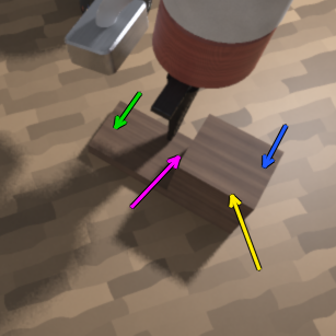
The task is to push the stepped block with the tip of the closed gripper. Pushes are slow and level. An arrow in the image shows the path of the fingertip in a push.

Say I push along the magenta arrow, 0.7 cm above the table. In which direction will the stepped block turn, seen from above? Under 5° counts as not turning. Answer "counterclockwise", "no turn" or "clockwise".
clockwise
